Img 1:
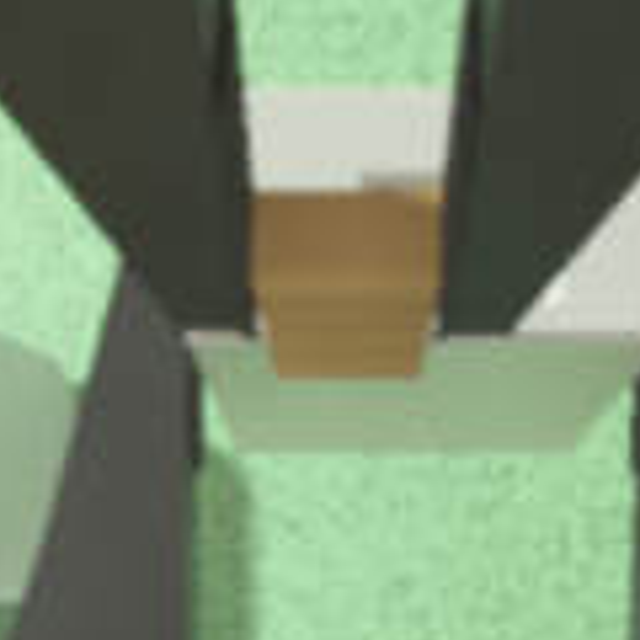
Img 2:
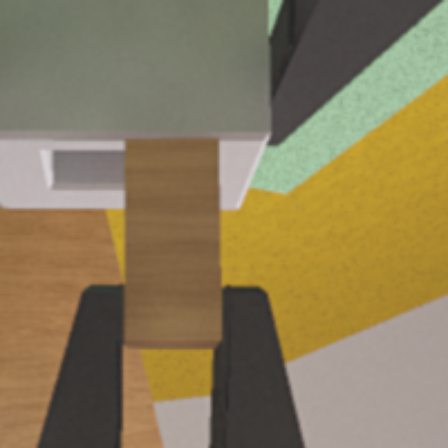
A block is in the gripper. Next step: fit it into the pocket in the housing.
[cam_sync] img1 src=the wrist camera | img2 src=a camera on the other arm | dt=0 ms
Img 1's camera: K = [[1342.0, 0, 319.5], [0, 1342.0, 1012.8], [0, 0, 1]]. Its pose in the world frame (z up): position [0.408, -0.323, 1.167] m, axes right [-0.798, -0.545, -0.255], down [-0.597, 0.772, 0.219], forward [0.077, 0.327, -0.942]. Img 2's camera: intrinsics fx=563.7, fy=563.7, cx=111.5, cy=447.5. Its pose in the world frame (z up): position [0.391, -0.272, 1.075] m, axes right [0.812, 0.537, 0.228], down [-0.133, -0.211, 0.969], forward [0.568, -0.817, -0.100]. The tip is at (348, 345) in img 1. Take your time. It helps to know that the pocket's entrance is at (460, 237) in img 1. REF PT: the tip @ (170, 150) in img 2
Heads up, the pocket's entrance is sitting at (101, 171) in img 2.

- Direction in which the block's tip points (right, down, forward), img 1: [0.02, -0.21, 0.98]
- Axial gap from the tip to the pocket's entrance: 3.0 mm
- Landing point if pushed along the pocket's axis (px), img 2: (170, 132)
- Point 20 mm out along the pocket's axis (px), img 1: (479, 160)
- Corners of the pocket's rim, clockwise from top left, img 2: (45, 153), (156, 153), (152, 187), (52, 187)
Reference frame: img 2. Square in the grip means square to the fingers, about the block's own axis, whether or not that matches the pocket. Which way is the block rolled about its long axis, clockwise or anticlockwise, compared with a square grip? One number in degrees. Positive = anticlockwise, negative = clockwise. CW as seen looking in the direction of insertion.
0
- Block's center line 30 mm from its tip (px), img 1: (346, 243)
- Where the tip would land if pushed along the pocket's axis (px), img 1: (348, 352)
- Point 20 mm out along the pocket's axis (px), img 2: (100, 276)
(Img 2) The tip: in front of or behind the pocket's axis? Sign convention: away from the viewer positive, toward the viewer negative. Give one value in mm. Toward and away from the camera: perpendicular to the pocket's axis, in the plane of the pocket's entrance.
-10.7
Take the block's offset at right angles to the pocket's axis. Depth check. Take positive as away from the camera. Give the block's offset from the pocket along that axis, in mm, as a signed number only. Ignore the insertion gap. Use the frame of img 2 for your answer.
-10.7
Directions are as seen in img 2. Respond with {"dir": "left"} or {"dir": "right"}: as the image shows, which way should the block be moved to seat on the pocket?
{"dir": "left"}
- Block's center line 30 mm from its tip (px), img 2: (171, 328)
